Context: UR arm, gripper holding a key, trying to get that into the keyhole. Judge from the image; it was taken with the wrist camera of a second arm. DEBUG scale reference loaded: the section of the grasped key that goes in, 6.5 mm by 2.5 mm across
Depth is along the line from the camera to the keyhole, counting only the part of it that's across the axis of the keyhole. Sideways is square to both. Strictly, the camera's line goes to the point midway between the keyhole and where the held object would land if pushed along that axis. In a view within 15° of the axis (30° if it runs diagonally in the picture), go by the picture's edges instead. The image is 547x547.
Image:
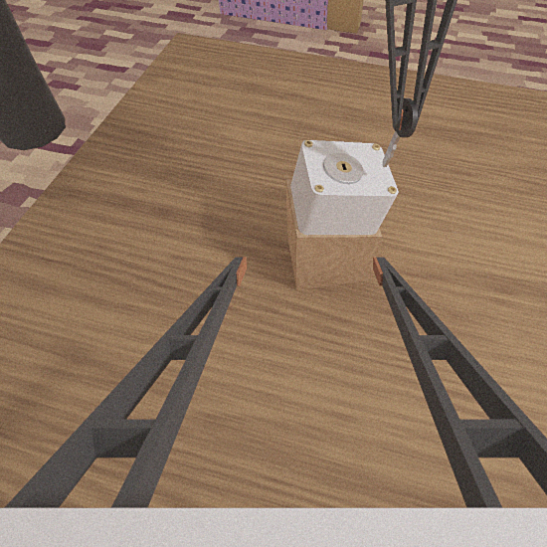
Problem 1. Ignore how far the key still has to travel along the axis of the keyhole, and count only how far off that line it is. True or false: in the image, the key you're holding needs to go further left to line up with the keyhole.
True
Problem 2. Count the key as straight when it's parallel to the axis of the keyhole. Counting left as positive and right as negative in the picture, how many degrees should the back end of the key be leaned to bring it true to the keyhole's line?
-2°
